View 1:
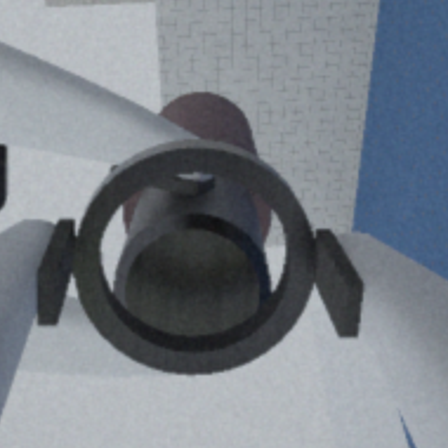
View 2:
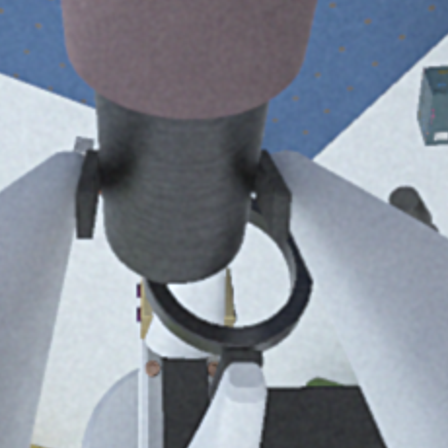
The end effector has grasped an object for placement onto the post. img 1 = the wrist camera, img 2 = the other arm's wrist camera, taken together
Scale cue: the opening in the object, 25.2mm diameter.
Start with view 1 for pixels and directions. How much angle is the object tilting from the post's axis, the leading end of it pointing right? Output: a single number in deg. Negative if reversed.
-3.4
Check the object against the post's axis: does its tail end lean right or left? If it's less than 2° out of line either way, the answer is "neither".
Right
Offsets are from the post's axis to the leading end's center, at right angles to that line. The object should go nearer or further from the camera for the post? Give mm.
Further, 10.5 mm.
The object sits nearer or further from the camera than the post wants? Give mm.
Nearer, 10.5 mm.
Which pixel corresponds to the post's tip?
x=192, y=294
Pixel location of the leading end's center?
x=193, y=252
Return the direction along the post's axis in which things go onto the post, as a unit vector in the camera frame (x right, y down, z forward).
[0.05, -0.19, 0.98]
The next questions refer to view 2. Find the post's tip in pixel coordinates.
x=174, y=226
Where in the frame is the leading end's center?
x=227, y=260
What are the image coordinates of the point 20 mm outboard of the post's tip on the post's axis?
x=170, y=286
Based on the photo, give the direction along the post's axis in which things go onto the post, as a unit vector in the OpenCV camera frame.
[0.00, -0.74, -0.67]
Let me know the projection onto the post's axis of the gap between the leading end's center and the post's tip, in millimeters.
10.5 mm
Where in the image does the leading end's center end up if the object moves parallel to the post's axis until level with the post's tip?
x=233, y=227
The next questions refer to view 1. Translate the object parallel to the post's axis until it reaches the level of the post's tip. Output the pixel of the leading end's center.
x=195, y=228
